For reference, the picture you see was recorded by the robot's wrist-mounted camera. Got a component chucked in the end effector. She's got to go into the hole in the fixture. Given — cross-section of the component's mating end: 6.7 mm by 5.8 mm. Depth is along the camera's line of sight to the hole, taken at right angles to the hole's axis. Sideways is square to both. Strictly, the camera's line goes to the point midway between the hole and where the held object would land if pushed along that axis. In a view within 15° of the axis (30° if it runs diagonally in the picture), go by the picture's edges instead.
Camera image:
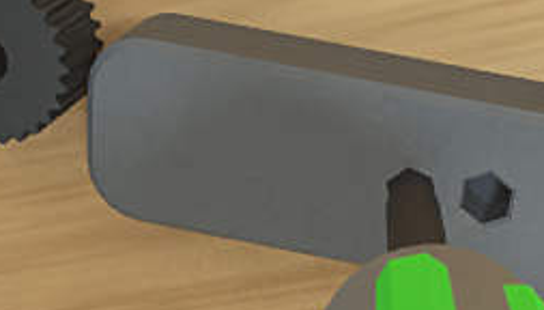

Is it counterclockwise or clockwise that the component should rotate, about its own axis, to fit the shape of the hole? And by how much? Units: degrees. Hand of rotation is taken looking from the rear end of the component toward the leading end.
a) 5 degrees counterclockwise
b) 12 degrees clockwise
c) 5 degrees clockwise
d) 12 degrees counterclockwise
b
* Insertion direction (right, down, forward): [0.17, -0.50, 0.85]
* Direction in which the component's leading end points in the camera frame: [-0.04, -0.38, 0.92]
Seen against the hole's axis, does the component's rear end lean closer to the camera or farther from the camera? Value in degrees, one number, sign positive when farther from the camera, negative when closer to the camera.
-12
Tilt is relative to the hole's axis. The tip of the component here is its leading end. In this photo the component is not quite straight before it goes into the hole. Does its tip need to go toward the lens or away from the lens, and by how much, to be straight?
Toward the lens, 12°
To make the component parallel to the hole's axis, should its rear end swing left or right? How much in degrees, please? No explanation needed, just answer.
8 degrees left
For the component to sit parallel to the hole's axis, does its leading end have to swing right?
Yes
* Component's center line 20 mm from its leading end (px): (415, 230)
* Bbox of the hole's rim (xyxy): [460, 175, 510, 225]
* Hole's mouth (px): (485, 200)
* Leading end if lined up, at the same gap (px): (477, 219)
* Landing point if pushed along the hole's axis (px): (420, 173)
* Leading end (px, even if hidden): (410, 192)
